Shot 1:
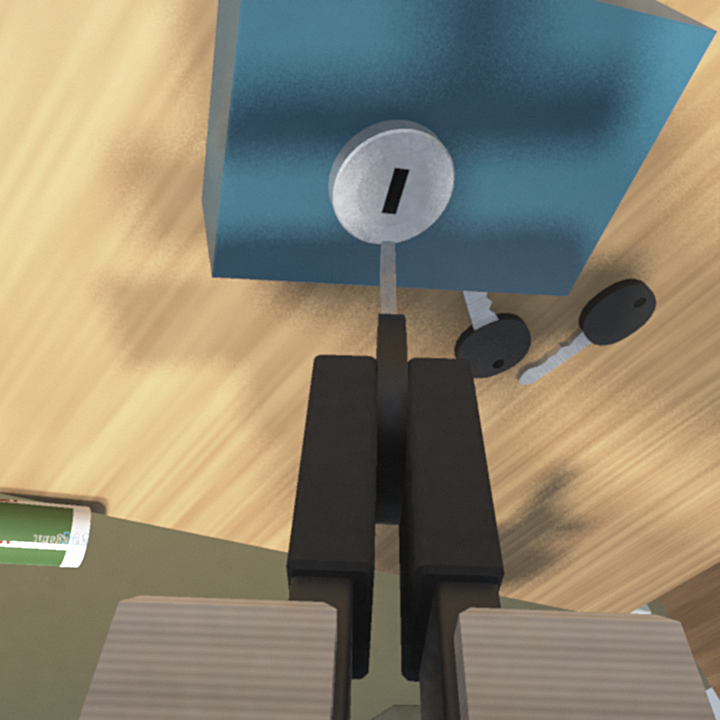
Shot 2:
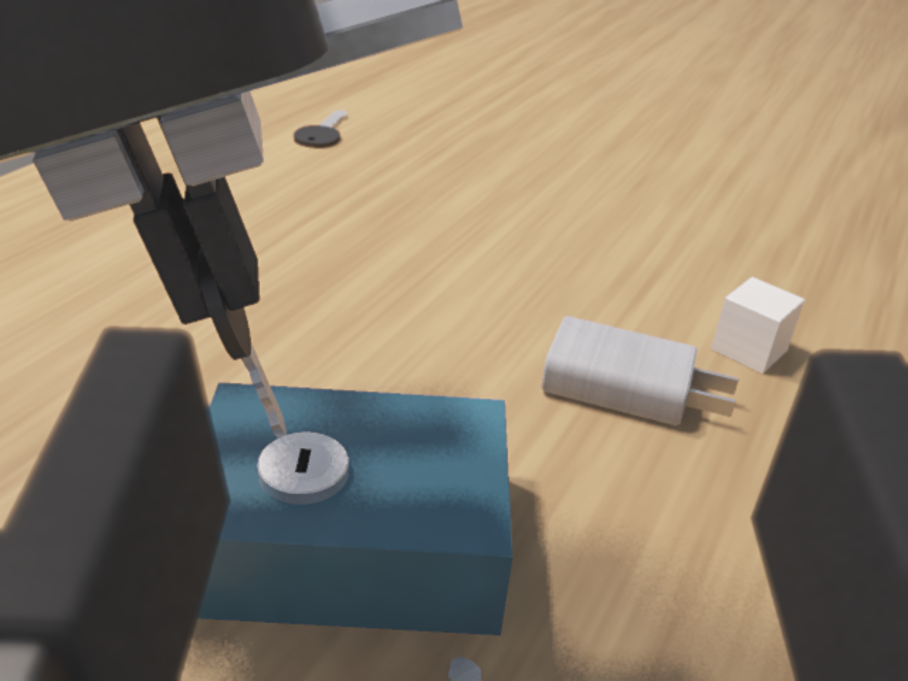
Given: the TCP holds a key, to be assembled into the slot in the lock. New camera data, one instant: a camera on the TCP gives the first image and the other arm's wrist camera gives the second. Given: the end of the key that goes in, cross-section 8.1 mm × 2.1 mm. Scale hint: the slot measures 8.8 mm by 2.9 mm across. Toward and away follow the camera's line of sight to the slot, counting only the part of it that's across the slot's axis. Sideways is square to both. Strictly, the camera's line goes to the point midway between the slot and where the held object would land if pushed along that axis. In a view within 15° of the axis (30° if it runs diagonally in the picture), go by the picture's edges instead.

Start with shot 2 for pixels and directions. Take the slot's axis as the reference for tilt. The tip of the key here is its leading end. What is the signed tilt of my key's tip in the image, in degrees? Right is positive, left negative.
15.9°
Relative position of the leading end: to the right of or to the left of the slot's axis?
left
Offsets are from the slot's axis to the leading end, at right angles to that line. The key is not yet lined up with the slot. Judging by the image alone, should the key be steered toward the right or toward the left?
Toward the right
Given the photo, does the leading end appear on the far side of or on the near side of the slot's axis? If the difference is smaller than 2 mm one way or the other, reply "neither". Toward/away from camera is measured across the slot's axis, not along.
near side
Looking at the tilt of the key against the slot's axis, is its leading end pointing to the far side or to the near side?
near side
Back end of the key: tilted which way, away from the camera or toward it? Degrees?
Away from the camera, 3.1°
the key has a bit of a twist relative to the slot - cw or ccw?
ccw
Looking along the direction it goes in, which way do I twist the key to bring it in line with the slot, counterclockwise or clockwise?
Twist it 12.9° clockwise.
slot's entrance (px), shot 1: (395, 191)
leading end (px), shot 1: (387, 253)
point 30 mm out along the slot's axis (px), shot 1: (454, 295)
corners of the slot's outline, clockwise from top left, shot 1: (394, 167), (409, 169), (395, 214), (381, 213)
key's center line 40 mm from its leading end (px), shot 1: (387, 433)
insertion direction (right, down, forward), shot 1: [-0.24, -0.68, 0.69]
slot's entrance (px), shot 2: (303, 460)
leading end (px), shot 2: (282, 433)
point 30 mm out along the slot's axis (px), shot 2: (299, 364)
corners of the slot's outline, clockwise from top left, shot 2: (300, 448), (311, 449), (306, 473), (294, 472)
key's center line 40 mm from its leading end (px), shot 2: (221, 293)
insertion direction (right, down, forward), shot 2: [-0.07, 0.81, 0.58]
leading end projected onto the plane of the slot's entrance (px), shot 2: (284, 472)
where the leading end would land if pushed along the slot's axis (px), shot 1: (367, 213)
